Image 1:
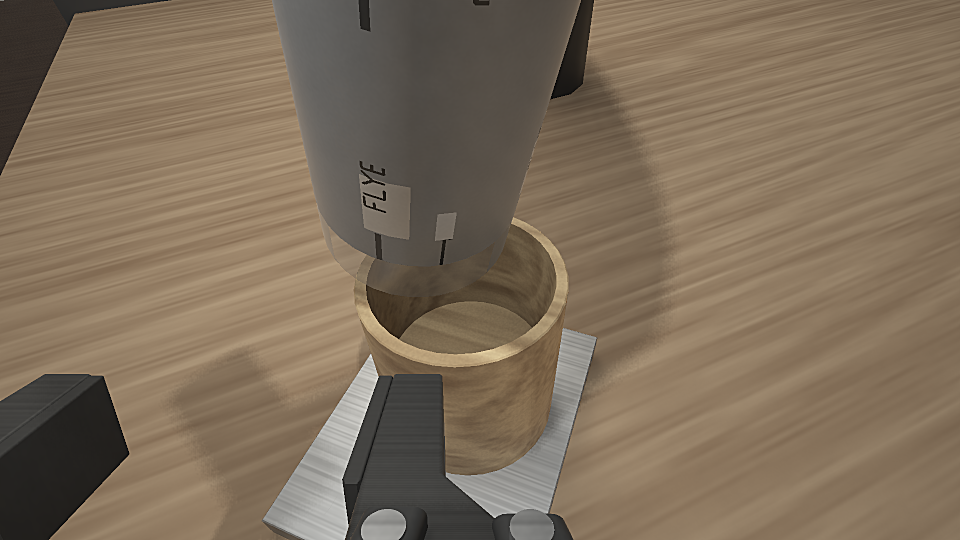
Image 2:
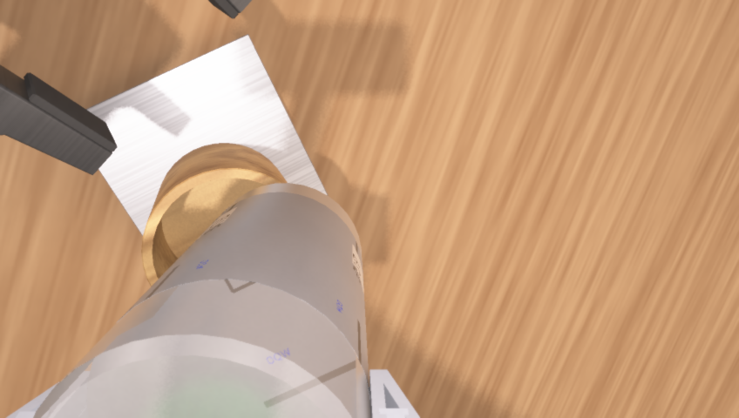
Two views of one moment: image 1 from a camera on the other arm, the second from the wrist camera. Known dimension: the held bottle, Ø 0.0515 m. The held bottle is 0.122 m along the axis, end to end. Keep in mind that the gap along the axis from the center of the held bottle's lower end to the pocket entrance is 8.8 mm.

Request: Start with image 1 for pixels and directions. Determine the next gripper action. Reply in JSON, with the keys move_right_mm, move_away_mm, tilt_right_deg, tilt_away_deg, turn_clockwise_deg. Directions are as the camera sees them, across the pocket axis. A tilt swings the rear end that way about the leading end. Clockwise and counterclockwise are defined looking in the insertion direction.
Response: {"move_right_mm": 10.5, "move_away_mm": -14.6, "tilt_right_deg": -8, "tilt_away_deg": 13, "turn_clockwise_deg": 0}
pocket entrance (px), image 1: [461, 275]
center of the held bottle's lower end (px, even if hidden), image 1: [417, 221]
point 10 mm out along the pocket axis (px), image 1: [459, 249]
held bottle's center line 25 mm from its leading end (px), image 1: [420, 157]
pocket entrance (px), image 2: [232, 251]
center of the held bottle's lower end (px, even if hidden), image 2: [287, 254]
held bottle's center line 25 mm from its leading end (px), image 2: [277, 281]
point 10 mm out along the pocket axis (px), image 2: [234, 261]
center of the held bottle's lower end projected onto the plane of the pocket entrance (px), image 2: [283, 246]
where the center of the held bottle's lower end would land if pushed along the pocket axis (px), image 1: [420, 244]
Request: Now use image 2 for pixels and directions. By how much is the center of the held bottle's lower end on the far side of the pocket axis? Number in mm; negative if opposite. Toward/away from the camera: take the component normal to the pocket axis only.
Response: 4
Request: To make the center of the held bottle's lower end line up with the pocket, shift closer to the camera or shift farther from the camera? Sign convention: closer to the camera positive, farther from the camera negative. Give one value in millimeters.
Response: 4
